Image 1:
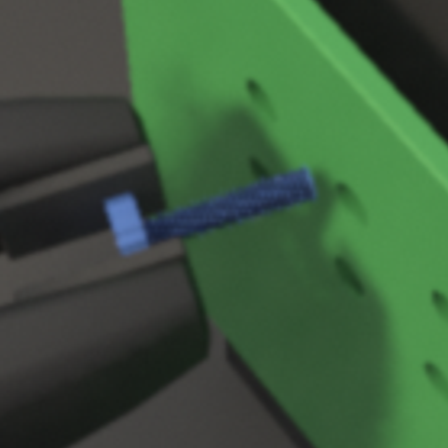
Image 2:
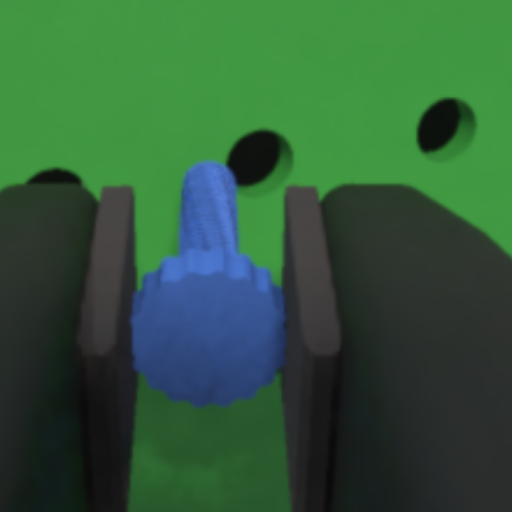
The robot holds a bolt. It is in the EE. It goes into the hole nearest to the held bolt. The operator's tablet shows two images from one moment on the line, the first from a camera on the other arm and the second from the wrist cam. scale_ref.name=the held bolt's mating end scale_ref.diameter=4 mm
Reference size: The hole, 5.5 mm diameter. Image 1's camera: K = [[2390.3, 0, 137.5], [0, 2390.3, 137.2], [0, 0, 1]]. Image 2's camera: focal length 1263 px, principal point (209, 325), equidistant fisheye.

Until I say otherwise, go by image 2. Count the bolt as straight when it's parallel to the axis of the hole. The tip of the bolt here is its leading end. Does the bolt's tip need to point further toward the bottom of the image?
Yes

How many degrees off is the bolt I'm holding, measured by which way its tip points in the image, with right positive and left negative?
18°

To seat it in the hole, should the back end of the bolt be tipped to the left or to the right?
right

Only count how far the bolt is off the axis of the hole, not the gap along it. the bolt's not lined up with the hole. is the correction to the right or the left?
to the right

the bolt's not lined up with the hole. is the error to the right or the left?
to the left
